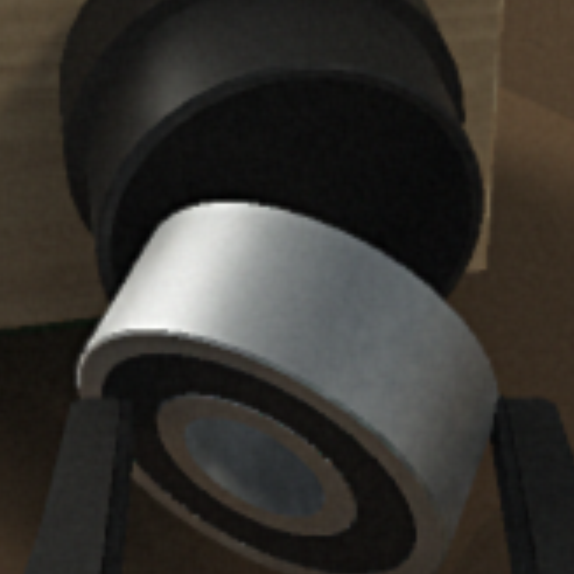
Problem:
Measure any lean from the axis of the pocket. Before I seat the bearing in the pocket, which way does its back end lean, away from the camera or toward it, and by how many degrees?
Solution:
Away from the camera, by 8.5 degrees.
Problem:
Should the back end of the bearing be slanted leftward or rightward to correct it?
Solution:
It should be slanted rightward.
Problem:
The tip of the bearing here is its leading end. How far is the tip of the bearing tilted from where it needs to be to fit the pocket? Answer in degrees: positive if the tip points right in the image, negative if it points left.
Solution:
+36.5°
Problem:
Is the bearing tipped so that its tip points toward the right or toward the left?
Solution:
Its tip points toward the right.
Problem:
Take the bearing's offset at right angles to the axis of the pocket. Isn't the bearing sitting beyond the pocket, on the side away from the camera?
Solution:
Yes
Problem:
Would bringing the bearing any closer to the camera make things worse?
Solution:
No
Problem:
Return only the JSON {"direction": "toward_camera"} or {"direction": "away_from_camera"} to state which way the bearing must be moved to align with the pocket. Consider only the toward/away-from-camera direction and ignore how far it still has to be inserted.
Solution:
{"direction": "toward_camera"}
